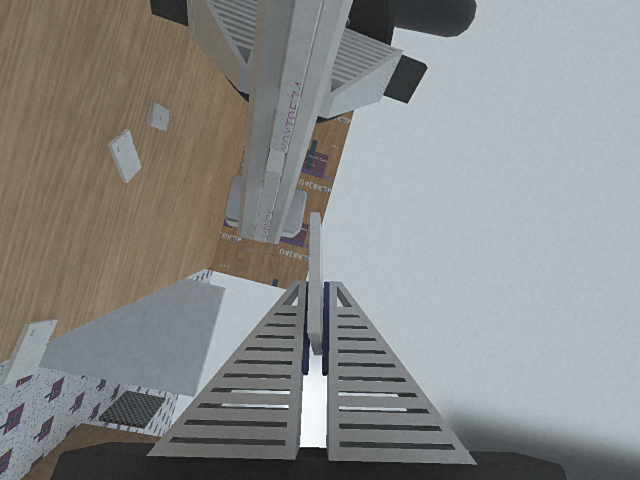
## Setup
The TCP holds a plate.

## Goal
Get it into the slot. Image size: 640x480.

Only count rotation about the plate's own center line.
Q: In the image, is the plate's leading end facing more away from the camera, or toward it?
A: Away

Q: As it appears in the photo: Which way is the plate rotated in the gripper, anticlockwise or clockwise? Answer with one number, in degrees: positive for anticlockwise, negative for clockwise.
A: 3.7

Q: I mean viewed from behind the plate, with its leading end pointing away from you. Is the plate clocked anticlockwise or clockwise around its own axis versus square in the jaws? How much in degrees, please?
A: 3.7° anticlockwise
